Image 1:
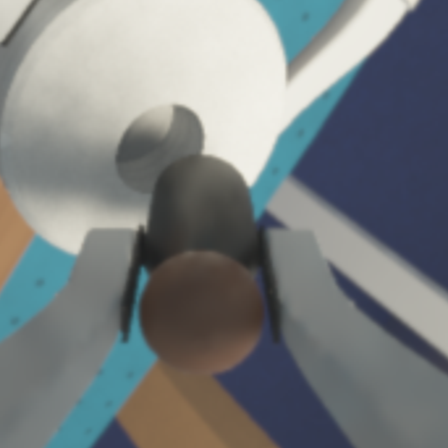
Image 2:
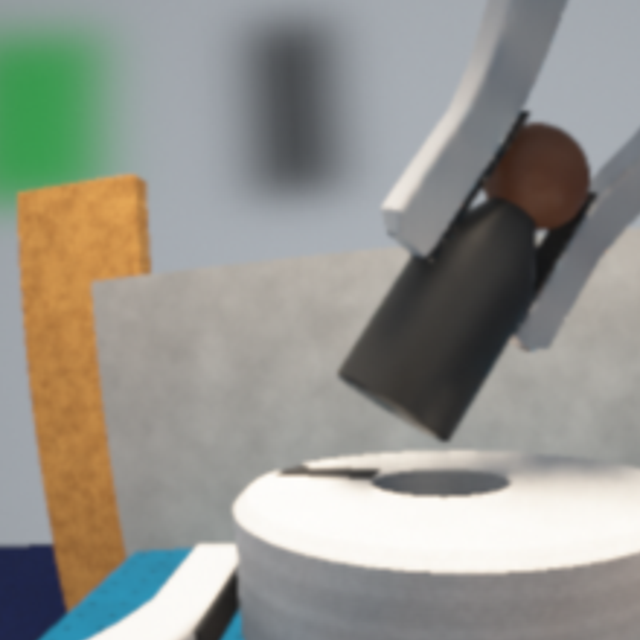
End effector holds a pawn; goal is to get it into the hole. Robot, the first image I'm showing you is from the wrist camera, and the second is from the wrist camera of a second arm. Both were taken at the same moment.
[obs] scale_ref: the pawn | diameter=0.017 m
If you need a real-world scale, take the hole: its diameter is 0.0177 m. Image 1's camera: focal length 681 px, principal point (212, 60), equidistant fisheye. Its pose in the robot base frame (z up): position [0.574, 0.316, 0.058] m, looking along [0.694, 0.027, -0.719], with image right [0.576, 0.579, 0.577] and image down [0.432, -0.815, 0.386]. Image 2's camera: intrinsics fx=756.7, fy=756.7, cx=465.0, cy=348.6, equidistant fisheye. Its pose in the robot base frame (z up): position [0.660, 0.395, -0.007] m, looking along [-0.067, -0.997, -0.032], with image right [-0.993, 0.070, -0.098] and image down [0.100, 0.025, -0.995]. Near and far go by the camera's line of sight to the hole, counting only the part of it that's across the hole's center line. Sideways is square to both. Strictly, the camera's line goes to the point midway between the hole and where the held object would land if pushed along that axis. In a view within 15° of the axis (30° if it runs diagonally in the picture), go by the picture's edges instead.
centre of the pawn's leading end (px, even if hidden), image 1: (201, 199)
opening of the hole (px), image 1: (161, 149)
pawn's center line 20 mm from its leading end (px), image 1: (201, 249)
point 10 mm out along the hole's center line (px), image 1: (189, 176)
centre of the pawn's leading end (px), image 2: (391, 410)
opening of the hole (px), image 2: (441, 482)
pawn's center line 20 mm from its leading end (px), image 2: (470, 281)
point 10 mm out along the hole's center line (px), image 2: (441, 403)
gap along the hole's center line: 8.9 mm
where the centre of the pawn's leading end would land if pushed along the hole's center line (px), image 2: (391, 478)
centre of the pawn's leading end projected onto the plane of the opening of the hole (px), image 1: (176, 175)
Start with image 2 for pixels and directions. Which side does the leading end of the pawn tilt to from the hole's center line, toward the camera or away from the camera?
toward
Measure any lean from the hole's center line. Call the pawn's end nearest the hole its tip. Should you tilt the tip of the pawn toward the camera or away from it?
away
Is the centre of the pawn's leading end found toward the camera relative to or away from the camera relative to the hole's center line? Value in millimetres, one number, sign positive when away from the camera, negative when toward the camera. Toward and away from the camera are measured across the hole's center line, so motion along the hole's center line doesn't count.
+2.8
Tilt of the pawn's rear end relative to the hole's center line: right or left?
right
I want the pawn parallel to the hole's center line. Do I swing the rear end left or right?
left
